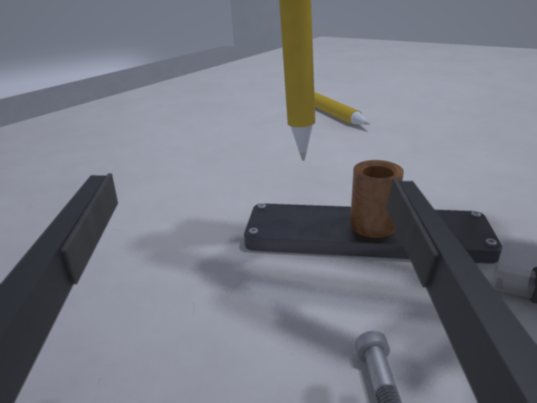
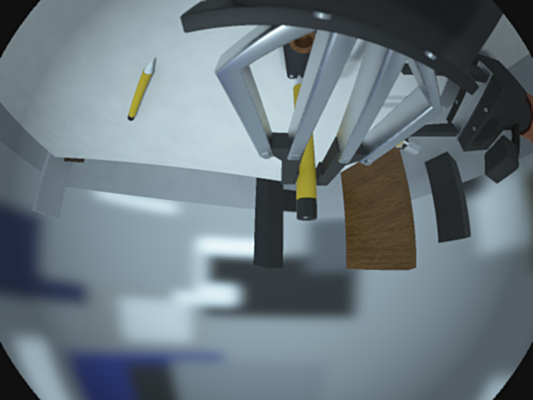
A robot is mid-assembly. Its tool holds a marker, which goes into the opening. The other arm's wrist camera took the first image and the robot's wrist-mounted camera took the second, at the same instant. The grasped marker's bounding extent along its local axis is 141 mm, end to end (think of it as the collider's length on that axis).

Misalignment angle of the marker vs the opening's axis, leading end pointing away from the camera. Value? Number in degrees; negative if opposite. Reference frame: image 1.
-1

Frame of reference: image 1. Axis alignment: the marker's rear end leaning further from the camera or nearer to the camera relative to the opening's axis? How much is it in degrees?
Further, 1 deg

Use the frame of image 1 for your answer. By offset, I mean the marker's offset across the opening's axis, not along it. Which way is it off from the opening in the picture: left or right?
Left

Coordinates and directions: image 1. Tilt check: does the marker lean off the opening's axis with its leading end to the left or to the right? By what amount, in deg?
Right, 3 deg

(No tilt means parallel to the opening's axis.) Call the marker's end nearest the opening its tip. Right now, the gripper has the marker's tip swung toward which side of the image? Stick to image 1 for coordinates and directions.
Right

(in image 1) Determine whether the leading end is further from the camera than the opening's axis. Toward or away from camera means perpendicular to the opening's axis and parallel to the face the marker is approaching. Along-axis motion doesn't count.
Yes

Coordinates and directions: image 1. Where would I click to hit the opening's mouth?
[378, 169]

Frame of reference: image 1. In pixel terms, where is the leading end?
[303, 160]

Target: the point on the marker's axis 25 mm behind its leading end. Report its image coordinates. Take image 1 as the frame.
[301, 115]

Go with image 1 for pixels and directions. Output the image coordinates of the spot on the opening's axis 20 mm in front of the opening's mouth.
[381, 132]

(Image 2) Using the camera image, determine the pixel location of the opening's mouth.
[303, 42]

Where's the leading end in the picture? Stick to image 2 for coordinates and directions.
[299, 75]

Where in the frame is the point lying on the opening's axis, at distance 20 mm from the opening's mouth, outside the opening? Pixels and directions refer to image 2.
[306, 52]

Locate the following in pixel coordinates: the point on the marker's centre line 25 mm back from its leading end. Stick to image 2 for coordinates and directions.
[300, 91]

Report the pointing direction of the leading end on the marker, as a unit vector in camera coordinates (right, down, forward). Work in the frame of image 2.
[0.04, -0.97, 0.23]

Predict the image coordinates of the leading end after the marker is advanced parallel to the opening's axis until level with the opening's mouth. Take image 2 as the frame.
[298, 74]

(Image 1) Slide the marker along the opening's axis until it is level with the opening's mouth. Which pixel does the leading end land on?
[303, 163]

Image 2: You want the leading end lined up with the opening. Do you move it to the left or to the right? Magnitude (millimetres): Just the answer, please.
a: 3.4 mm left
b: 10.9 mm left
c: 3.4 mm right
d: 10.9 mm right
d

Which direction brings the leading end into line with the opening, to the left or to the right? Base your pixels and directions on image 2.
Right
